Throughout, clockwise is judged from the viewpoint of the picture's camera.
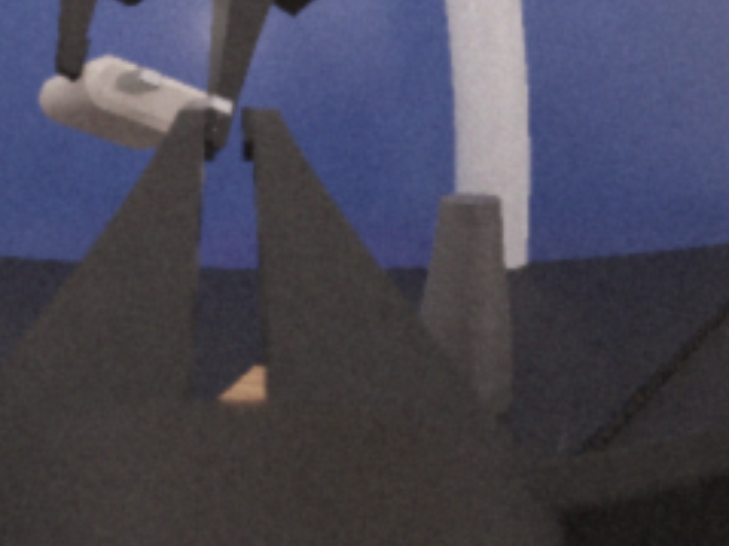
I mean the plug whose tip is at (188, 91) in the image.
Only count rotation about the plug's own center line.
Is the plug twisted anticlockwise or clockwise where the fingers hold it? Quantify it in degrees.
anticlockwise, 7°
